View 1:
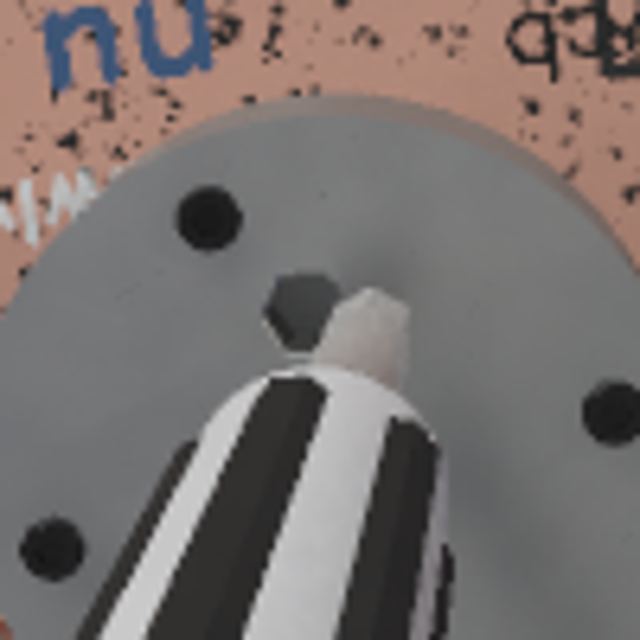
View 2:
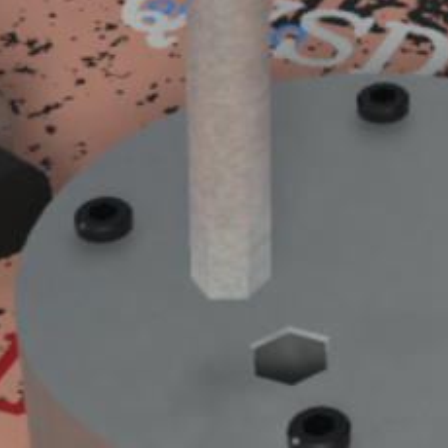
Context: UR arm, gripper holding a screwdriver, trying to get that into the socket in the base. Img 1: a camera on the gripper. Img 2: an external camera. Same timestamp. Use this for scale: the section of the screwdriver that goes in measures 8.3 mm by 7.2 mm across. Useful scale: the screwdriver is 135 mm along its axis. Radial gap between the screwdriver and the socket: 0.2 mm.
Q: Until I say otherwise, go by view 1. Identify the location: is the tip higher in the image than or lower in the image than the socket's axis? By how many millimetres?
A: Higher, 0.3 mm
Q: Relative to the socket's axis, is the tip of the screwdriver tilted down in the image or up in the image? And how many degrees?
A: Up, 2°
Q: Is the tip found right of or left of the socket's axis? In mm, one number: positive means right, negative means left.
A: 6.8
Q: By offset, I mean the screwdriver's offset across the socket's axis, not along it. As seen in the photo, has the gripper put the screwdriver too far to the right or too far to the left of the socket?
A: It has put it too far to the right.
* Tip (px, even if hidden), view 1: (372, 327)
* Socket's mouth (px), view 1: (306, 314)
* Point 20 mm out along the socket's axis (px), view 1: (294, 353)
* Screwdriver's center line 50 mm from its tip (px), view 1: (328, 462)
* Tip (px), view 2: (230, 280)
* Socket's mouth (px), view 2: (290, 355)
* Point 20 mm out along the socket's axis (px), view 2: (282, 206)
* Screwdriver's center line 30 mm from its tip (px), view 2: (228, 44)
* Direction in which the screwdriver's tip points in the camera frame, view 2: [-0.09, 0.87, 0.48]
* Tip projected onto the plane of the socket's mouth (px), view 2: (234, 338)
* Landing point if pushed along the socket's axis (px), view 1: (374, 312)
